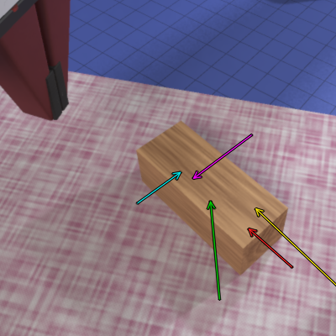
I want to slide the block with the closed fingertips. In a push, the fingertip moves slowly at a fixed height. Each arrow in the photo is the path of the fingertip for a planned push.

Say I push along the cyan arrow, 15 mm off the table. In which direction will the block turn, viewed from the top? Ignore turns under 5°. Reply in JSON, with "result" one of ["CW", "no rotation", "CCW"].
{"result": "CW"}
